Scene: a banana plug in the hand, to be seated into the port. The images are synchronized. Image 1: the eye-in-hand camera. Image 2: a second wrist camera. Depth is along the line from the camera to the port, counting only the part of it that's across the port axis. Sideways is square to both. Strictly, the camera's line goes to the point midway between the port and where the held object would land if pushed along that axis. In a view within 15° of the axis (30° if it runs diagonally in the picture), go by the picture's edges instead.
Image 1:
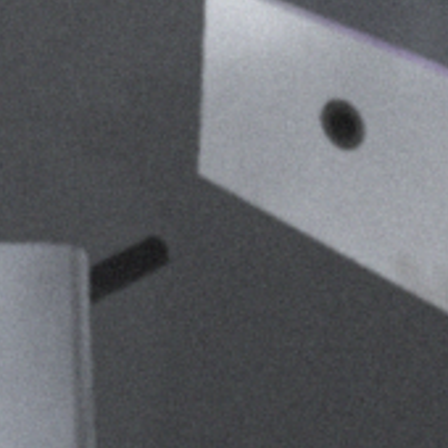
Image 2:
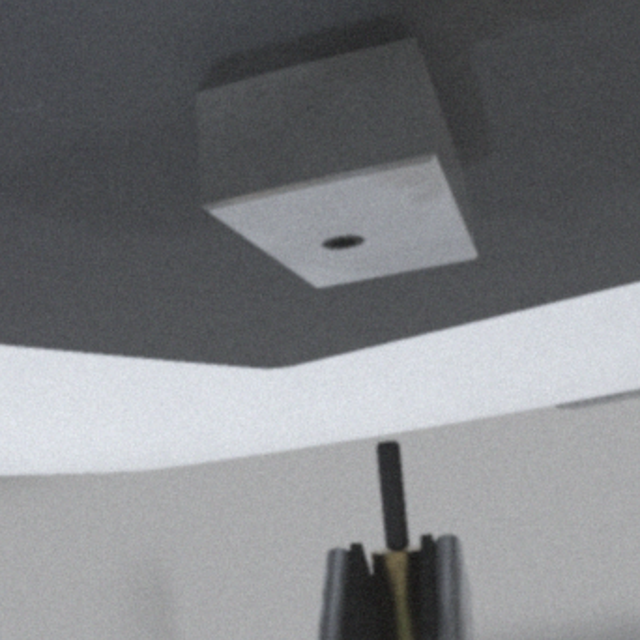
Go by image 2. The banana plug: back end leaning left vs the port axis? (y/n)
yes
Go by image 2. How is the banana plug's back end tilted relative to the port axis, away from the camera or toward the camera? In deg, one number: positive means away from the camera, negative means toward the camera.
+1
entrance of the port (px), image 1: [342, 124]
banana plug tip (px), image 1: [161, 249]
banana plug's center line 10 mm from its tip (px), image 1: [97, 282]
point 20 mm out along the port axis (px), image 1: [247, 178]
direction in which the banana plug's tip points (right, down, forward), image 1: [0.78, -0.31, 0.54]
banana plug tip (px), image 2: [387, 441]
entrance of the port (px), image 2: [343, 242]
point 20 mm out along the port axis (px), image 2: [357, 354]
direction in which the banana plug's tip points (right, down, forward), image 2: [-0.10, -0.98, 0.18]
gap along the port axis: 35.1 mm
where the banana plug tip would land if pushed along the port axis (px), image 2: [360, 238]
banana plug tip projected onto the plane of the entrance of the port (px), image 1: [340, 145]
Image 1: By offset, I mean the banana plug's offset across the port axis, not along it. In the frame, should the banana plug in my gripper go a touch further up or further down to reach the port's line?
up
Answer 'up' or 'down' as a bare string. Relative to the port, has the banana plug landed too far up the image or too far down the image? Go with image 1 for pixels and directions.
down
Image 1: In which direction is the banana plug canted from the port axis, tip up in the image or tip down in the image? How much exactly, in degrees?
2° down
